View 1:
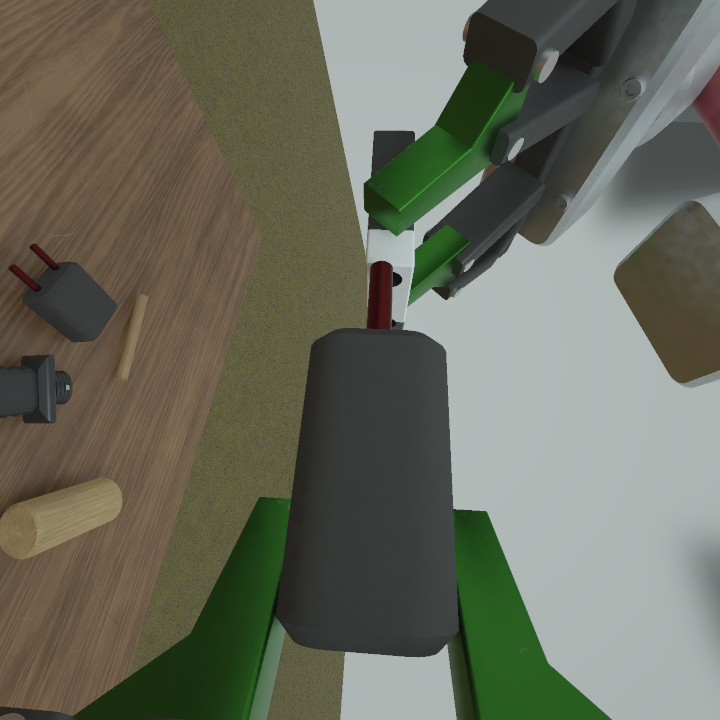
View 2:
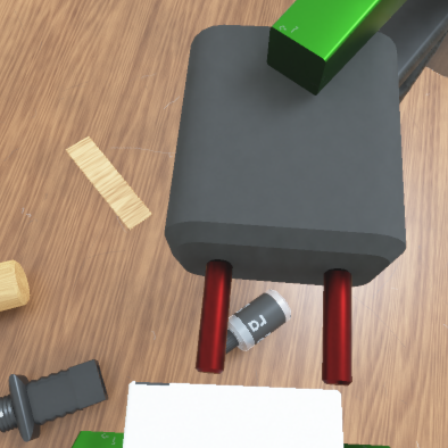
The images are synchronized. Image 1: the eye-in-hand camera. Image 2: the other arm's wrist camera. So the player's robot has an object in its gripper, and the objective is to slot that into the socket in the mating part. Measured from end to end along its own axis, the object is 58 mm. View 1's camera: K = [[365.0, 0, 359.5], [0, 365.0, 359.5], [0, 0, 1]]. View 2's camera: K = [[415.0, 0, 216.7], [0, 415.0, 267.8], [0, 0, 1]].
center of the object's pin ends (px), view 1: [380, 295]
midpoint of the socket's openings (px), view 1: [386, 303]
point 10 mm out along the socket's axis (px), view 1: [385, 342]
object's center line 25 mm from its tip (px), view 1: [375, 406]
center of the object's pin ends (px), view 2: [272, 378]
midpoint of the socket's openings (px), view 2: [233, 387]
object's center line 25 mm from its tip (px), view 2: [280, 225]
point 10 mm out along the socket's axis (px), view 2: [235, 319]
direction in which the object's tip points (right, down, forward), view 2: [-0.09, 0.95, -0.30]
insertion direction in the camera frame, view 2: [-0.04, 0.95, -0.31]
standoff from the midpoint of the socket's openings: 0.15 cm
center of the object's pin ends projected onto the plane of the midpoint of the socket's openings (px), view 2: [272, 389]
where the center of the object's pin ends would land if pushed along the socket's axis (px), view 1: [380, 289]

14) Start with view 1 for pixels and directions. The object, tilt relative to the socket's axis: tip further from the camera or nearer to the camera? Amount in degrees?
3° further

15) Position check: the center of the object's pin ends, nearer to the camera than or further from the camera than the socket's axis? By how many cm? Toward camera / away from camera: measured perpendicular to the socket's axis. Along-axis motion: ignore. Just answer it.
0.58 cm nearer

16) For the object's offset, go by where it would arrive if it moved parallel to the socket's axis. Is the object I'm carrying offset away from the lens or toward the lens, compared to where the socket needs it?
It's offset toward the lens.

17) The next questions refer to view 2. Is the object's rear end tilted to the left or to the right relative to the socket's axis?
right
